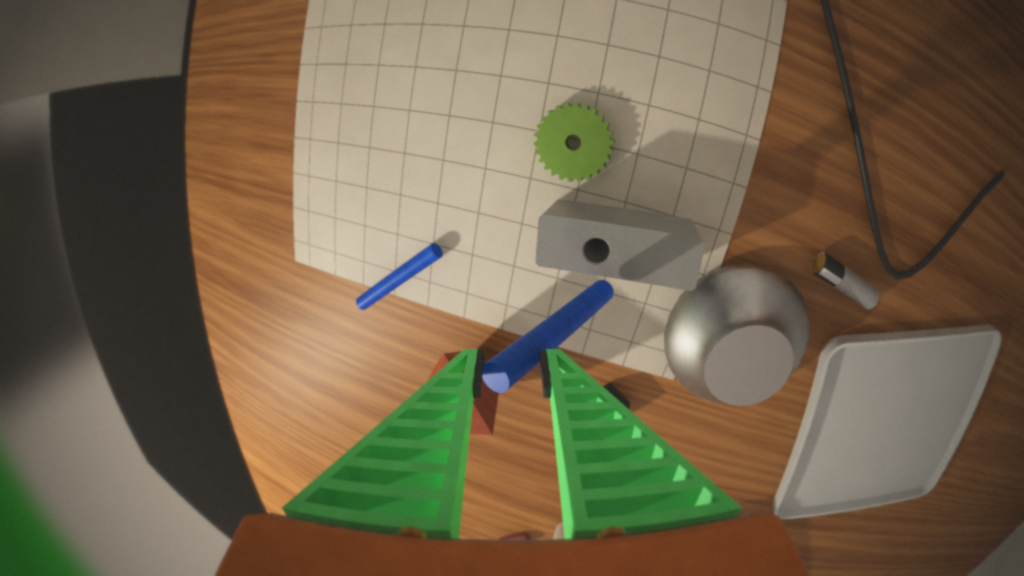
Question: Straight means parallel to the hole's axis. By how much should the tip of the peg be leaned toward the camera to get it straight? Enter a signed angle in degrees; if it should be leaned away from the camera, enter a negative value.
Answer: -3°

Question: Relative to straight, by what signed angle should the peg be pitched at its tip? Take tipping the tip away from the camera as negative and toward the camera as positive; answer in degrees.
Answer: -3°

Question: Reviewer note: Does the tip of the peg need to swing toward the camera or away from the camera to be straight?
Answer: The tip needs to swing 3° away from the camera.

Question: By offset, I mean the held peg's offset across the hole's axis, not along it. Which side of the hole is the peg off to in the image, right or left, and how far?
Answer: Right, 7.8 mm

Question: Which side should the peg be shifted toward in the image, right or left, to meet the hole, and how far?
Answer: Left, 7.8 mm

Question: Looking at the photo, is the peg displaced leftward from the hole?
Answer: No

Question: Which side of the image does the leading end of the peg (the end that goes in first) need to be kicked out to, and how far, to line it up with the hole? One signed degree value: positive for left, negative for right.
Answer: 18°

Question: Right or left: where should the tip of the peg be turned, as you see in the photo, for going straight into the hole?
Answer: left

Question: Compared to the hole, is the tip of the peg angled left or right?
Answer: Right.

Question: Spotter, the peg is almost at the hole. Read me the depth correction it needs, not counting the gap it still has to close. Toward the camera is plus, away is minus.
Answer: +15.3 mm

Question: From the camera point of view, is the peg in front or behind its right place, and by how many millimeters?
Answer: Behind, 15.3 mm
